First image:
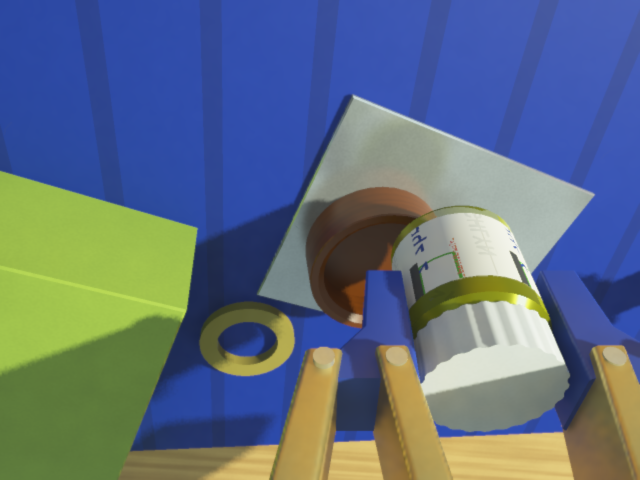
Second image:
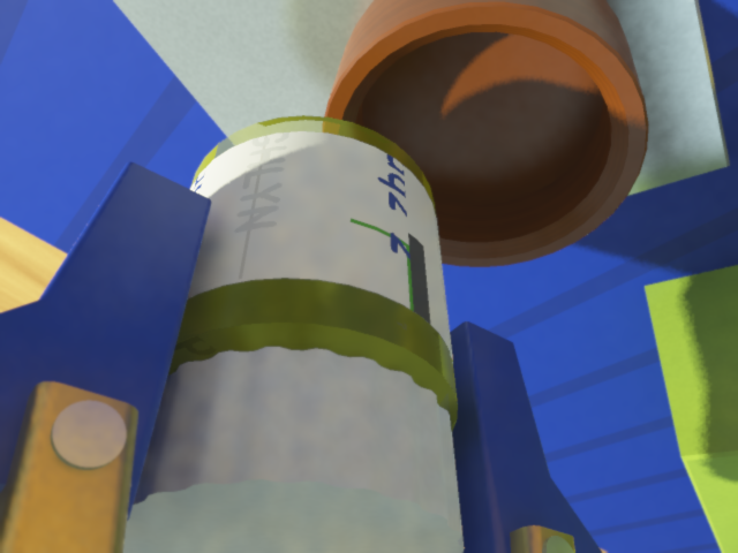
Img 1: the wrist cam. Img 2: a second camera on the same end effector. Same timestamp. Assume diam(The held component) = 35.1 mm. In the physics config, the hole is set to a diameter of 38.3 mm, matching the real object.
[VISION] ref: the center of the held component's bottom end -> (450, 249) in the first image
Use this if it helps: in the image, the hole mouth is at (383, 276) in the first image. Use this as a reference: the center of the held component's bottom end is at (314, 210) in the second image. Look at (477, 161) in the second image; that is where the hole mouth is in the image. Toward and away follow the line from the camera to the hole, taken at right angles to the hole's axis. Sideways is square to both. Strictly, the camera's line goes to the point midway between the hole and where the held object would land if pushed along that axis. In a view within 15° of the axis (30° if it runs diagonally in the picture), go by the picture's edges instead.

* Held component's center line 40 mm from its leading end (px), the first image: (483, 361)
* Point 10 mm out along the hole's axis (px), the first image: (390, 296)
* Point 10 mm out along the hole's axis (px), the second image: (475, 205)
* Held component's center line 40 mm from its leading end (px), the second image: (293, 470)
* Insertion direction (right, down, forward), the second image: [0.13, -0.74, 0.66]
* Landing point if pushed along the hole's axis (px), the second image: (326, 168)
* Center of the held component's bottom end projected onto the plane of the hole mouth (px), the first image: (440, 230)
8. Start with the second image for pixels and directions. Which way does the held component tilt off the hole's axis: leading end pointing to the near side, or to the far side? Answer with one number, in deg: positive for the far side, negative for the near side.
1
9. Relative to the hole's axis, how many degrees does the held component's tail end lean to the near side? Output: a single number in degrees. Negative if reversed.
1
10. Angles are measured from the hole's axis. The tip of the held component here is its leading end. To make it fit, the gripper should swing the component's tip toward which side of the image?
Right
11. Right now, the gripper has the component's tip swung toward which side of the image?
Left
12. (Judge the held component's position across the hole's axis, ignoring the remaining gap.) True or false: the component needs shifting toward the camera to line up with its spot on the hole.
True
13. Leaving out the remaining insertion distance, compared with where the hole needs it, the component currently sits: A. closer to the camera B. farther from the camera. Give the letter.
B
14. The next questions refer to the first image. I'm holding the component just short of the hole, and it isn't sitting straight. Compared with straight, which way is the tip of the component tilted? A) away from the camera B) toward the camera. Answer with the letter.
B
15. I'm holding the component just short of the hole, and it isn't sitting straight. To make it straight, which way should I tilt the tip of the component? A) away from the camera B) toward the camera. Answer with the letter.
A
